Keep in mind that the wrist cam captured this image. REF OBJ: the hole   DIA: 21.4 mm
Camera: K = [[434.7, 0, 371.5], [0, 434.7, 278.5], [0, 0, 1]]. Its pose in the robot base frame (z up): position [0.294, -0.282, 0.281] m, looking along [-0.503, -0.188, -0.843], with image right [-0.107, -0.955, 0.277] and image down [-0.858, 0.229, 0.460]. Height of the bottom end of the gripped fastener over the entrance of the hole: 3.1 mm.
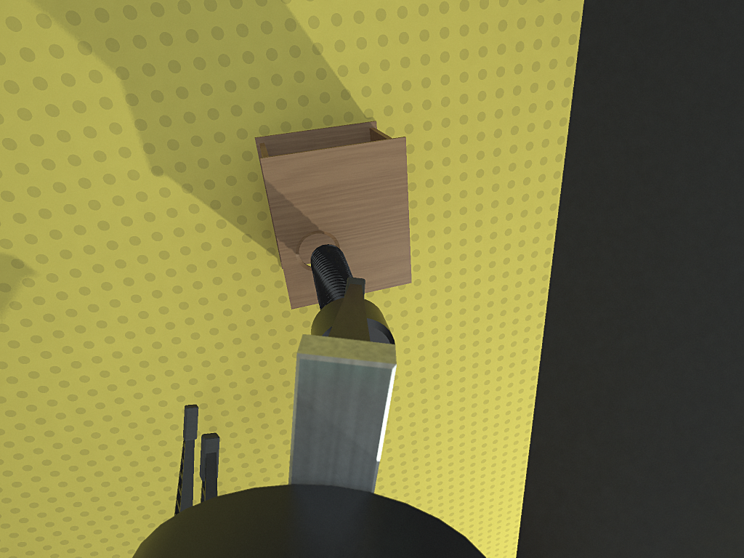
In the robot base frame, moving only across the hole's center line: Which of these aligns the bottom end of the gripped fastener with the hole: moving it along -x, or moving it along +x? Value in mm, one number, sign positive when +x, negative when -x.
4.8
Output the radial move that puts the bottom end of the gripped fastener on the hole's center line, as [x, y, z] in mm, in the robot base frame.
[4.8, 4.0, 0.0]
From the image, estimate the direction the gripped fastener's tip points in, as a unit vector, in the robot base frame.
[-0.07, -0.07, -1.00]
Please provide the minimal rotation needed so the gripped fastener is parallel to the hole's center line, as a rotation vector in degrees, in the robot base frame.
[4, -4, 0]
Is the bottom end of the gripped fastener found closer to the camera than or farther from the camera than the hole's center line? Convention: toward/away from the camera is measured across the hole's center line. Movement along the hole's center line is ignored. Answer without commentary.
Farther
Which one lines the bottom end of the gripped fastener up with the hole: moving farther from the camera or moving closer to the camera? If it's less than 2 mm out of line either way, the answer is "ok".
Closer
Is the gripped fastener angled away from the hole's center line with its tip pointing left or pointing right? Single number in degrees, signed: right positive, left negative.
3
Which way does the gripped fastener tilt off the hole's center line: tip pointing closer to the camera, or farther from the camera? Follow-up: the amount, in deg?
5 deg farther
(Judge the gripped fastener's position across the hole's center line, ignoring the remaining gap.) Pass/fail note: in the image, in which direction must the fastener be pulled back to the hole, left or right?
Left
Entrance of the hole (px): [318, 251]
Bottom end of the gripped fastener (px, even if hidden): [327, 259]
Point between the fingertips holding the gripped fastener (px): [350, 330]
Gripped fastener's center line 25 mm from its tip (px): [332, 277]
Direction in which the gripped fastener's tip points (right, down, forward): [-0.20, -0.41, 0.89]
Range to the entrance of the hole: 25.0 cm
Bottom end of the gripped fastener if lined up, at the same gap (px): [319, 253]
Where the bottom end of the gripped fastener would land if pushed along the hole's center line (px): [326, 257]
